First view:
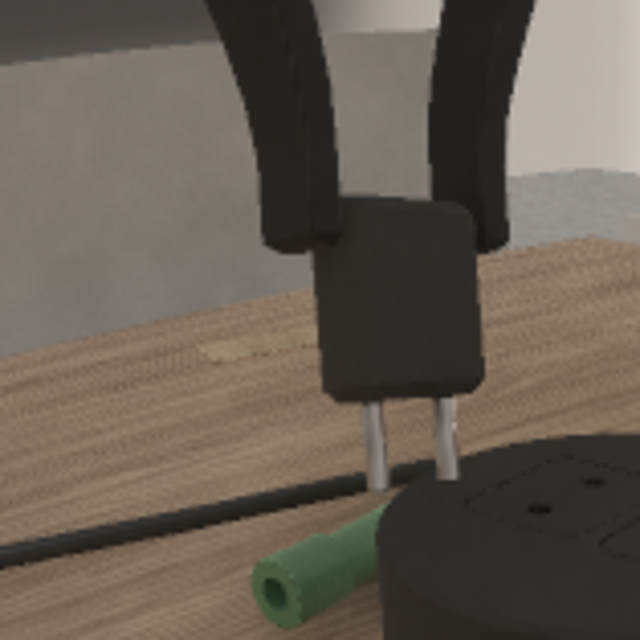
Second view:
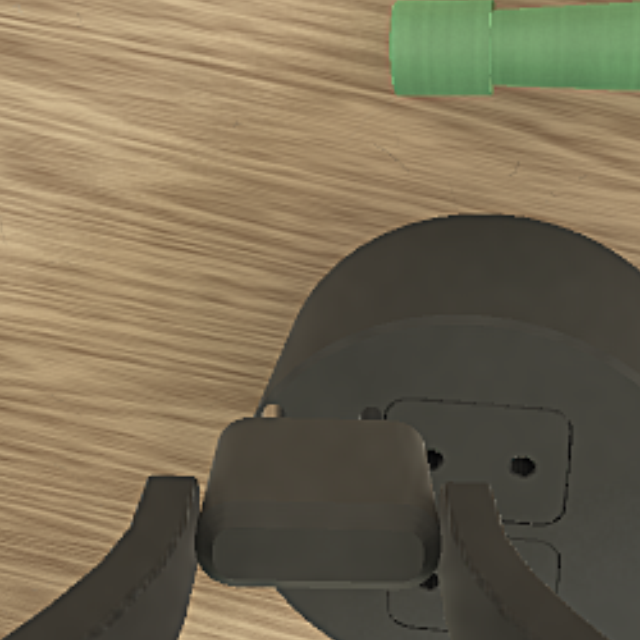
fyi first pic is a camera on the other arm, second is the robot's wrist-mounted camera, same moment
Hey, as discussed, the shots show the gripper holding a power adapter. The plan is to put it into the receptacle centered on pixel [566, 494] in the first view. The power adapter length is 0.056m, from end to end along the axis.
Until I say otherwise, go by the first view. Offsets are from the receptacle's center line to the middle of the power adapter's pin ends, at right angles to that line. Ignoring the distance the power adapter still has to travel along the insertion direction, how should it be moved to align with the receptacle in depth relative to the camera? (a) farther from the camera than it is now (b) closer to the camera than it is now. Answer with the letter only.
a
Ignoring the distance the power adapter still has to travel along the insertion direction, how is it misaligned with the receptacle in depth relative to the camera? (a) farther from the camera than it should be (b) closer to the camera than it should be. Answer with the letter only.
b
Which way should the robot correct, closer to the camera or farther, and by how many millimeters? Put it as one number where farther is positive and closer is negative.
+13.0 mm
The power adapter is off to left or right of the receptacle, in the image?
Left
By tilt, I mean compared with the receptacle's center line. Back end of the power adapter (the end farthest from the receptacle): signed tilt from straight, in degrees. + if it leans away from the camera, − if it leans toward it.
17°
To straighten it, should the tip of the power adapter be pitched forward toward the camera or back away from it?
The tip should be pitched back away from the camera.
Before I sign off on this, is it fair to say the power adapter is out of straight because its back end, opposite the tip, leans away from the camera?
Yes
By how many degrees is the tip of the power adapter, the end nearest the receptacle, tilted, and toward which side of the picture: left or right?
3° to the right
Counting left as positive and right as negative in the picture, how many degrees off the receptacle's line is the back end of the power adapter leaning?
3°
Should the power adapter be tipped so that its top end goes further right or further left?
right
